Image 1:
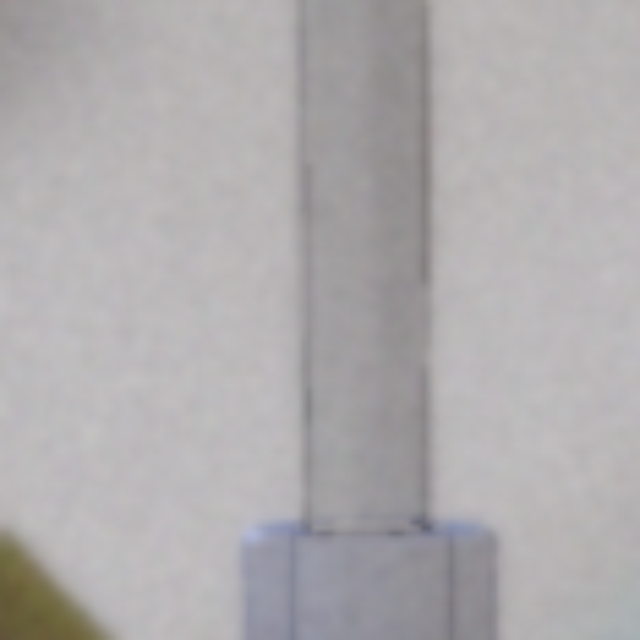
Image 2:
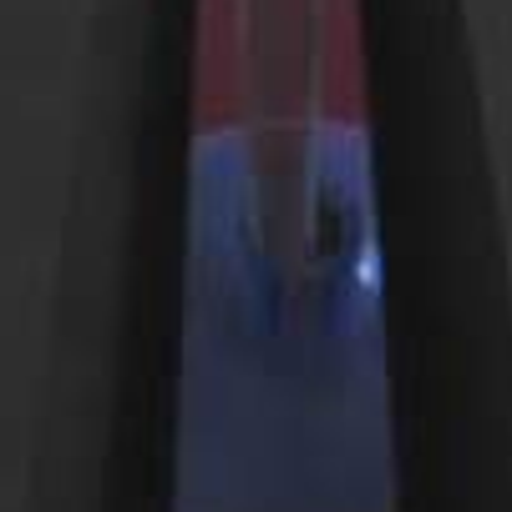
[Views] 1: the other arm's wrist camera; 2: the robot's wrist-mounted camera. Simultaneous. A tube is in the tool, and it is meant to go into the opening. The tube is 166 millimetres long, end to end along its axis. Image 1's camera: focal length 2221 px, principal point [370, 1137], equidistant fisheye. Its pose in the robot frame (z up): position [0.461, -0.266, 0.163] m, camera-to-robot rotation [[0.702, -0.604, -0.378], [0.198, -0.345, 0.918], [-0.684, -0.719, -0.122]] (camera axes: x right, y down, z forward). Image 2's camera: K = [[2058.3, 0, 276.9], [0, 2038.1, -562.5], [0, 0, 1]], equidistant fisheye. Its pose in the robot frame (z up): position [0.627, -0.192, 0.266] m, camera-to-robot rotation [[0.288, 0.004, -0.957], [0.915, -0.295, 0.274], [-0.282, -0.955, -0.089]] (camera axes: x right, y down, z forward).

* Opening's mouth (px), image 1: [370, 526]
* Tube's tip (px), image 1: [367, 527]
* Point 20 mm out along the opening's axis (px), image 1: [370, 119]
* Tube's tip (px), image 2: [281, 239]
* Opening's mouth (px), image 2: [303, 227]
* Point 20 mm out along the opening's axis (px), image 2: [305, 153]
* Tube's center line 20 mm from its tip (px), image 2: [280, 164]
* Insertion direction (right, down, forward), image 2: [0.00, 0.68, 0.73]
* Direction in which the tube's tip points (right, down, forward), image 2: [0.01, 0.69, 0.73]
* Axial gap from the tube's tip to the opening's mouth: 0 mm
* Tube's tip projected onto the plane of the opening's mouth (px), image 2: [281, 239]
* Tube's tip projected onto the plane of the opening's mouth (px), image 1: [367, 531]
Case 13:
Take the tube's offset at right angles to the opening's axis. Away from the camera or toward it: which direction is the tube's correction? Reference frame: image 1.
Away from the camera.
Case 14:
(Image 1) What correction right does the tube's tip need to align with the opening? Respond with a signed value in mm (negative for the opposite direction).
0
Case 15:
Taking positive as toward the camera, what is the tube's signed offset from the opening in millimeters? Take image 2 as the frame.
+1 mm
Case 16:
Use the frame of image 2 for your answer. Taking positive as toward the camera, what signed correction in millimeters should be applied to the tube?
-1 mm
